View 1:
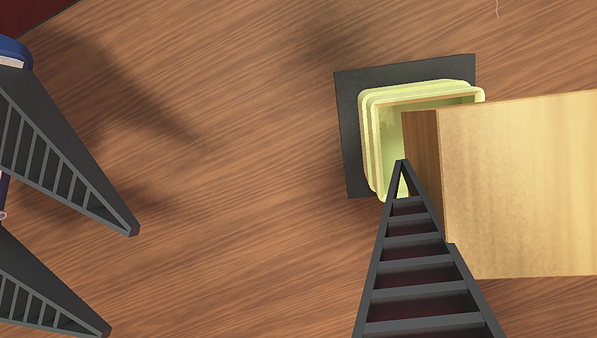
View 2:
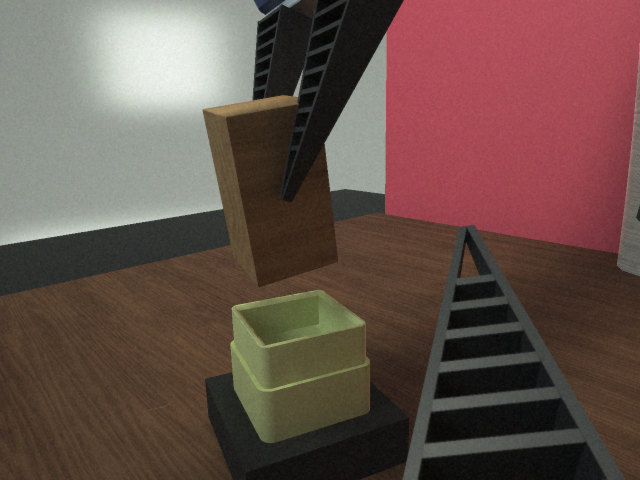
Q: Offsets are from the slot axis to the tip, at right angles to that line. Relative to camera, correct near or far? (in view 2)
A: Near
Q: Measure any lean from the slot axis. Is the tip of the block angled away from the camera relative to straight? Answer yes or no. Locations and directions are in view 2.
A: yes
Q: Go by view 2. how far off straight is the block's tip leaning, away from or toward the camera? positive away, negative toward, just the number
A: +8°
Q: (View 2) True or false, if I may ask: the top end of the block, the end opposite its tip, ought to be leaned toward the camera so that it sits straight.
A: False
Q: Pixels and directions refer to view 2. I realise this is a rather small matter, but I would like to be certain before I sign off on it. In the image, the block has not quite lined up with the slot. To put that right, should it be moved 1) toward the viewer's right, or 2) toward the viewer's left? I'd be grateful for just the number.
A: 1
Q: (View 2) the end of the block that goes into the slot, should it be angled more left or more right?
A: left
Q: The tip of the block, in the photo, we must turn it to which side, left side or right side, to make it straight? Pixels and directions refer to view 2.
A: left
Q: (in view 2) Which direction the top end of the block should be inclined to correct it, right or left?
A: It should be inclined to the right.
